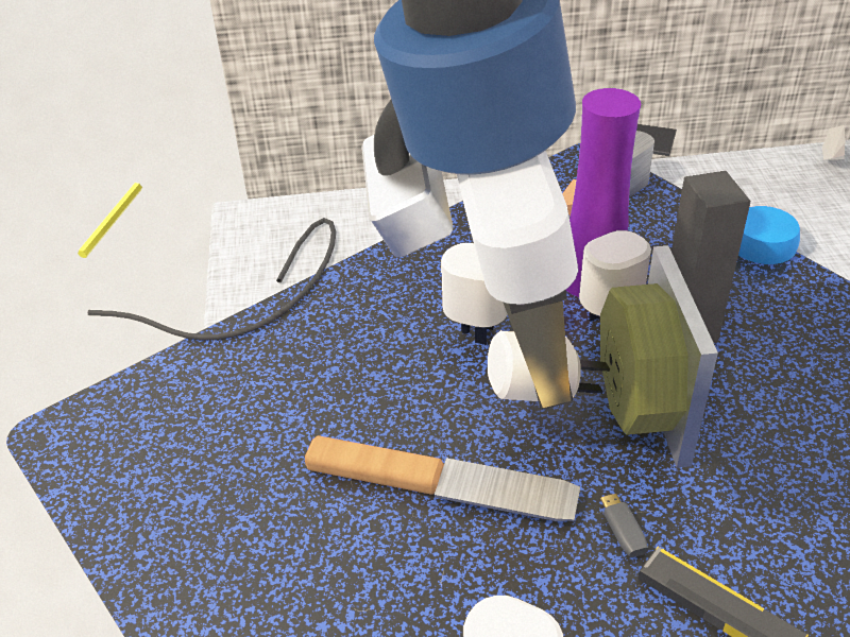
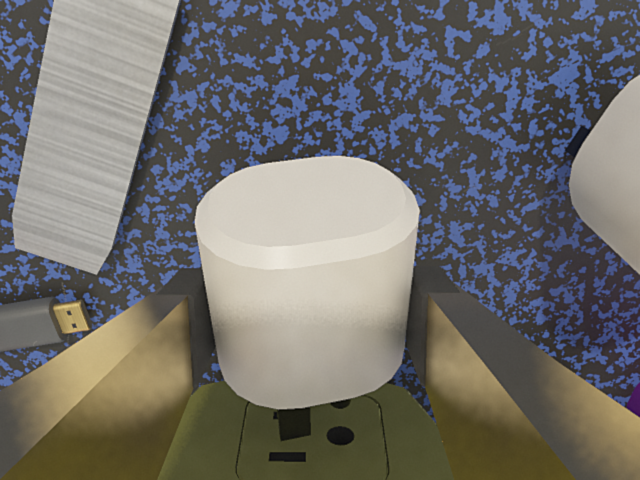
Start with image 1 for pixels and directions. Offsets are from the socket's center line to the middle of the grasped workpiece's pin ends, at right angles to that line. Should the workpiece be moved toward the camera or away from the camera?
toward the camera

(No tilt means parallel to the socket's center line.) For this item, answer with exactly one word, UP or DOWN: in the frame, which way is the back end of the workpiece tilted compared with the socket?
UP

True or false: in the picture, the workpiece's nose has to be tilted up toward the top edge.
True

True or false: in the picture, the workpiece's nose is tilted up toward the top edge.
False

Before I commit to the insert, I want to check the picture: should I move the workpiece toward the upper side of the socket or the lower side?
Move it toward the upper side in the picture.

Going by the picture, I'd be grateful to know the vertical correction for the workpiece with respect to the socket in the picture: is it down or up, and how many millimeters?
Up, 1.6 mm

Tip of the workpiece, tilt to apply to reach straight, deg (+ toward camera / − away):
11°

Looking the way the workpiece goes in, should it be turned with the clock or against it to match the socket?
With it

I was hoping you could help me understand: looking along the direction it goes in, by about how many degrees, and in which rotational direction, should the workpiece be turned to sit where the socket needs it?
13° clockwise
